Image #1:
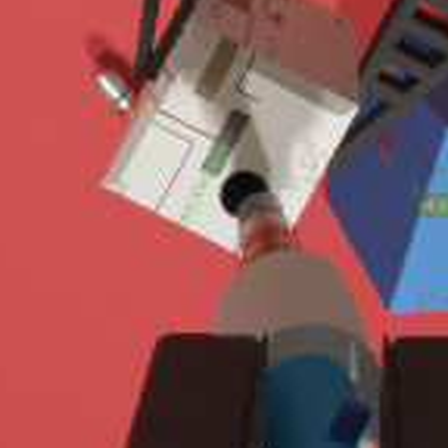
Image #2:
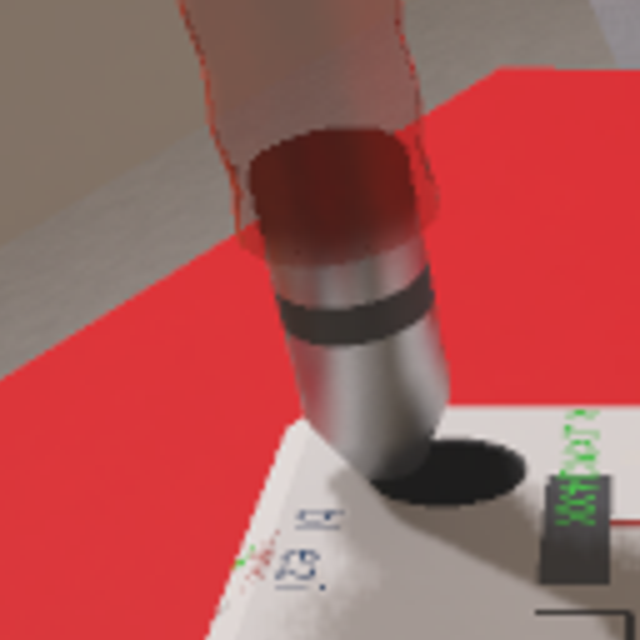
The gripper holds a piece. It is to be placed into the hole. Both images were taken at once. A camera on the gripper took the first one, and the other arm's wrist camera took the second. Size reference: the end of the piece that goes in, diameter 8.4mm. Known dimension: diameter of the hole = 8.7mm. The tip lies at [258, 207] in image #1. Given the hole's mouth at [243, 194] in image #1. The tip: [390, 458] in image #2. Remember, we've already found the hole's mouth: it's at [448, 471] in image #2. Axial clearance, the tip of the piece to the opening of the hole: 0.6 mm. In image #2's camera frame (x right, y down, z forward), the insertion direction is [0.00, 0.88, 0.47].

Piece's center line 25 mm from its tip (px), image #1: [272, 267]
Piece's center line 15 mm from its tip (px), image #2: [341, 229]
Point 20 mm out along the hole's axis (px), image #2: [431, 130]
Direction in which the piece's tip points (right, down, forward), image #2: [0.09, 0.78, 0.62]
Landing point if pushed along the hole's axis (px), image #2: [390, 467]
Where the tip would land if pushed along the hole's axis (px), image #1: [258, 205]
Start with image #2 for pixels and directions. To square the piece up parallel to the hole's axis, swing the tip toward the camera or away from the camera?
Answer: Toward
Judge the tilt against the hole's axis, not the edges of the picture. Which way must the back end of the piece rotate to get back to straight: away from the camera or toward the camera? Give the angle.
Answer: Away from the camera, 9°
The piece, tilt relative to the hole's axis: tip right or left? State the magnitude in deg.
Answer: 7° right
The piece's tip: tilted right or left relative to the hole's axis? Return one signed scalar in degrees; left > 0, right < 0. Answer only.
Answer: -7
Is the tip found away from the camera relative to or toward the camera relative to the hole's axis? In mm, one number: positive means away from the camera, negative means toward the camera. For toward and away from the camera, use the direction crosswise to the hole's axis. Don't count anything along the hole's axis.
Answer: +0.9
